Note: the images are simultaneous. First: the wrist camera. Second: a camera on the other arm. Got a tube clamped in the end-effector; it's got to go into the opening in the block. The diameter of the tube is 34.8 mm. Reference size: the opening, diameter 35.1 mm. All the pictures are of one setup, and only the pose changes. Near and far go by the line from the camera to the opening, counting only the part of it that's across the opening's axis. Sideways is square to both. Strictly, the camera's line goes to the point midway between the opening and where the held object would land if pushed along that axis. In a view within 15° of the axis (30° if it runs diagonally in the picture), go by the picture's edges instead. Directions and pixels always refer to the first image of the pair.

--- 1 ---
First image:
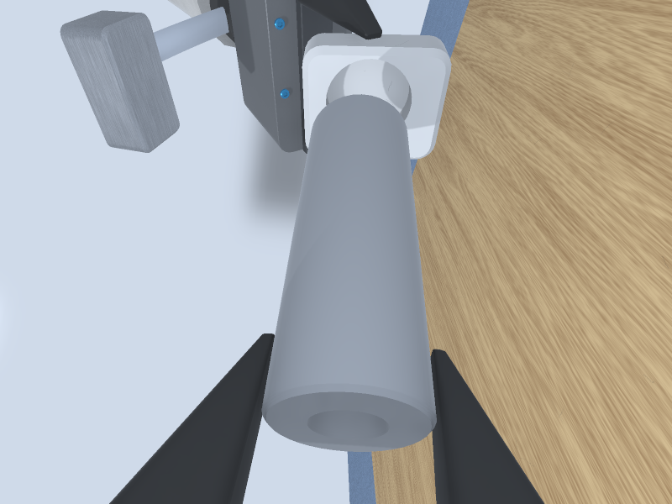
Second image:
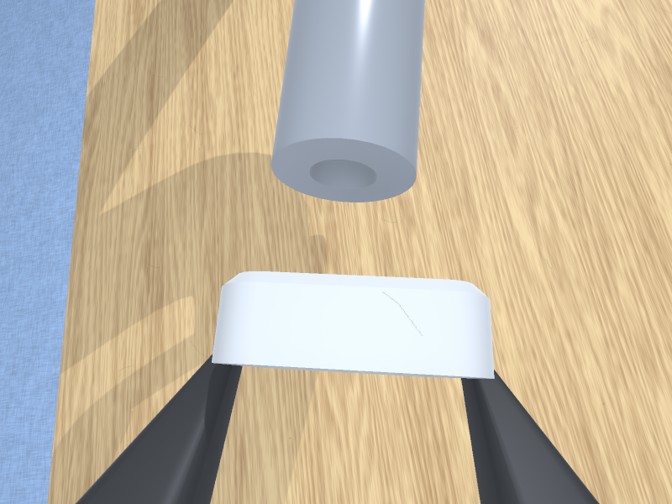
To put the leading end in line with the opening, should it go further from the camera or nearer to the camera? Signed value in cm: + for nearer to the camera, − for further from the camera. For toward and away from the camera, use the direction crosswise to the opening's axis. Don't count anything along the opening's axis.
-0.07
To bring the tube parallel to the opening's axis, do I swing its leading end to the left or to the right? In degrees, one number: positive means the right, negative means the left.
-2
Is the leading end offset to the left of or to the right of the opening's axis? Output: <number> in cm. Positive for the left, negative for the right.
+0.44
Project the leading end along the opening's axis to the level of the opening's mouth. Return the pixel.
[357, 102]

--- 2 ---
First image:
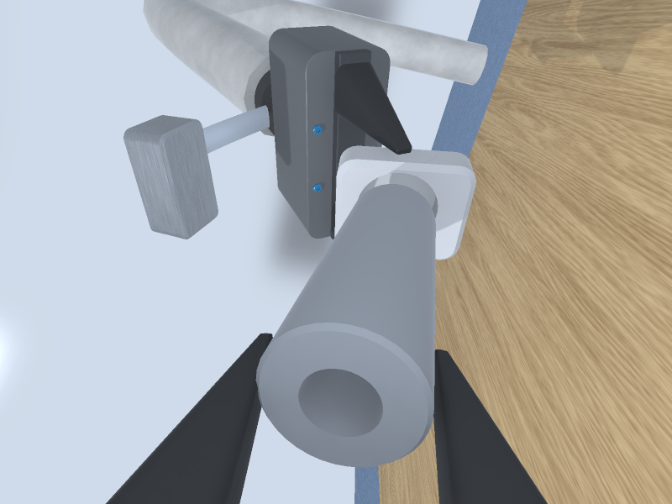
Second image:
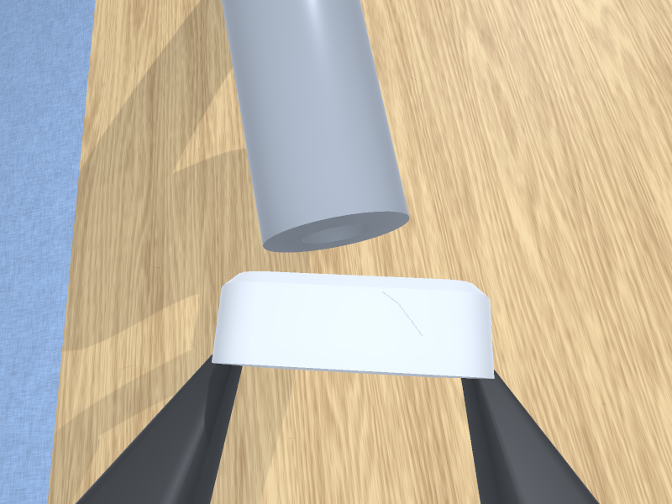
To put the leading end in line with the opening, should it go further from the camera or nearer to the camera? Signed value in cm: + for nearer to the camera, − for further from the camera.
-0.15
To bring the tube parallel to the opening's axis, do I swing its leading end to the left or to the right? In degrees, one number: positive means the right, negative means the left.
-6
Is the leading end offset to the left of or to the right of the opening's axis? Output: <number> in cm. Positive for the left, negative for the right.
+0.22
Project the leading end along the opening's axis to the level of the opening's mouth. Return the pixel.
[391, 206]

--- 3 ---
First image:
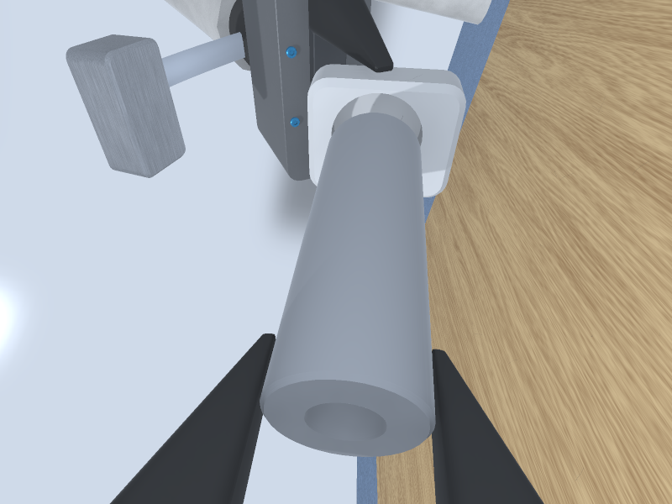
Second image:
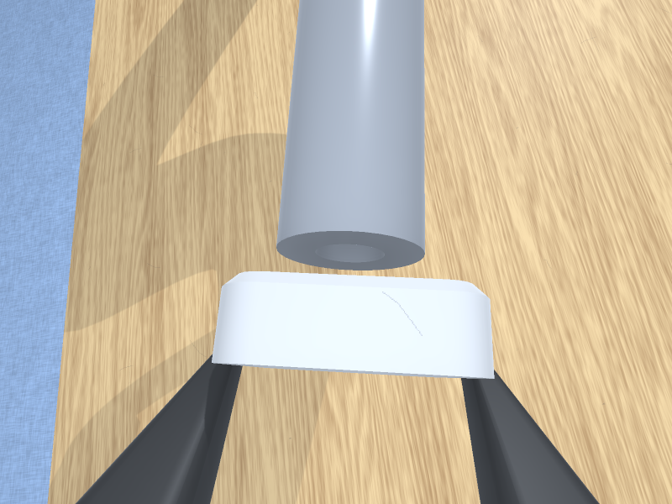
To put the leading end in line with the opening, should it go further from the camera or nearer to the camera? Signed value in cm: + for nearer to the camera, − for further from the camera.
+0.22
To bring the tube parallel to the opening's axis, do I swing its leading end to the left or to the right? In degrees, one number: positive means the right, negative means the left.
-1
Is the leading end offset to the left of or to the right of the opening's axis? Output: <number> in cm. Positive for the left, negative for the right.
+0.07
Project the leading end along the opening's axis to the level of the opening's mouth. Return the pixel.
[374, 142]

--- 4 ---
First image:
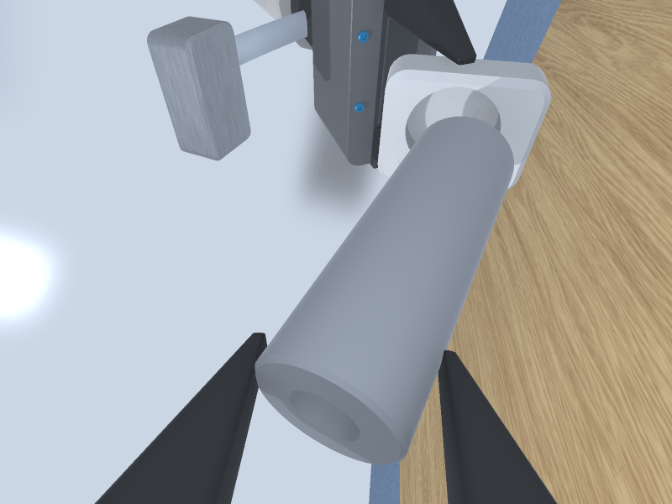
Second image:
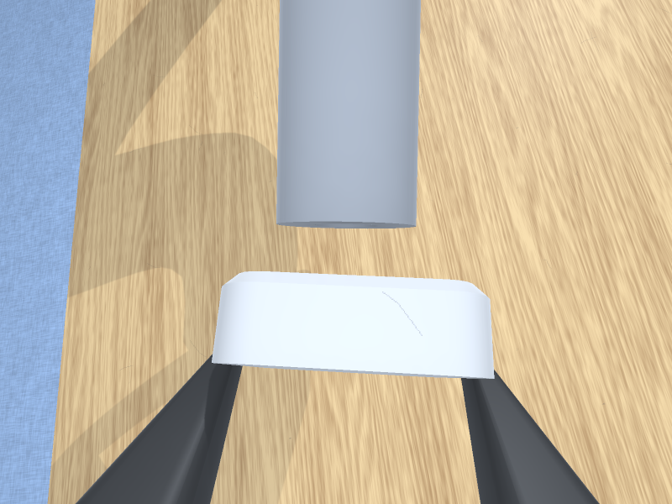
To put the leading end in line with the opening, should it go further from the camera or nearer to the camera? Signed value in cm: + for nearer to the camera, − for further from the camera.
+0.16
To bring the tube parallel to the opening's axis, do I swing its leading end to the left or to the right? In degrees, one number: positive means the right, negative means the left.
-17
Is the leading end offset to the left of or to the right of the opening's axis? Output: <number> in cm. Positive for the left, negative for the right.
-0.29
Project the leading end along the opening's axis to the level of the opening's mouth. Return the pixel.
[459, 134]

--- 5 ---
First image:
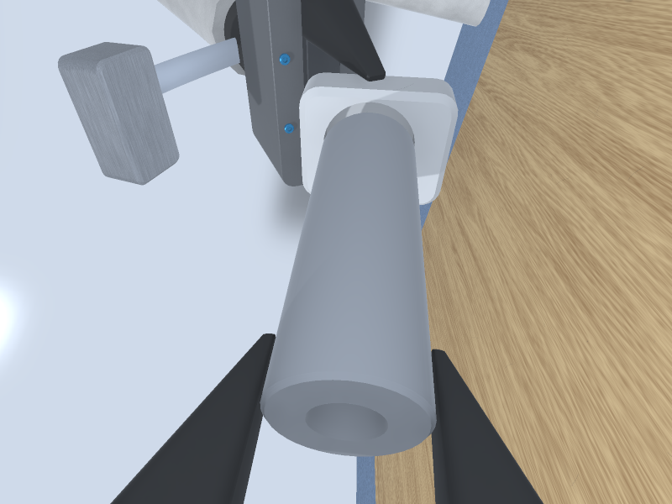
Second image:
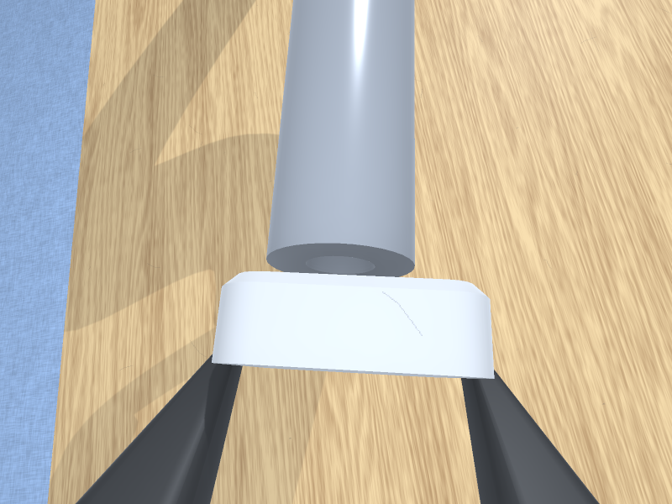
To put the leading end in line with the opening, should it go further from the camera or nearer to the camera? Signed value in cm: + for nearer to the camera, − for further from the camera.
0.00
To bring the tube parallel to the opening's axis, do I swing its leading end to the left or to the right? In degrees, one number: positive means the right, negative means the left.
0
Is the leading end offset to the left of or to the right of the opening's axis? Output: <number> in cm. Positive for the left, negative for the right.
0.00
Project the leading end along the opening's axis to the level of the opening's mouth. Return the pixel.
[368, 146]

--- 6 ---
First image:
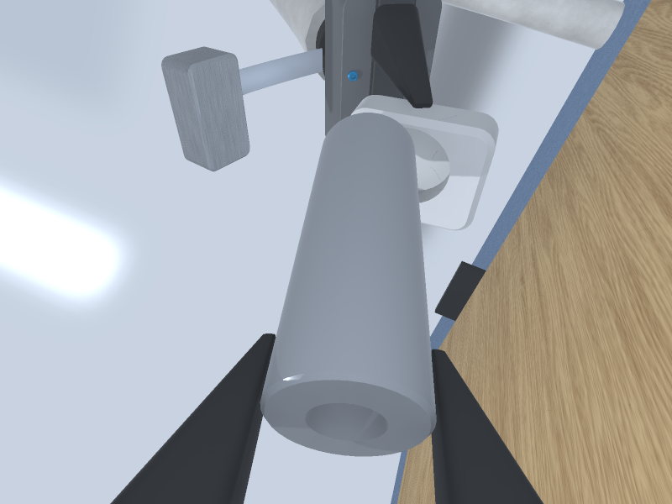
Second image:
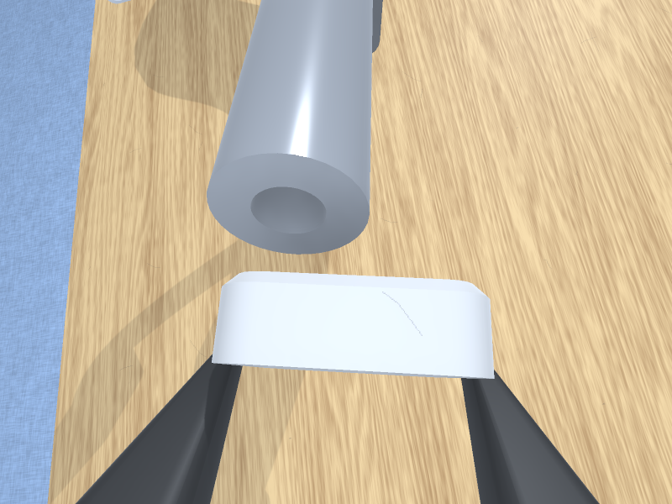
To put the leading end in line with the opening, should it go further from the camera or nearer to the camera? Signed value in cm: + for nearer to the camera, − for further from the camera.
-0.66
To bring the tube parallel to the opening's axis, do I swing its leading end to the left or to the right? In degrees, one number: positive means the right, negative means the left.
+14
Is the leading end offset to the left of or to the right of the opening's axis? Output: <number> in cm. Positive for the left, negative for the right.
+1.52
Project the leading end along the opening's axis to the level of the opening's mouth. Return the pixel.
[380, 137]
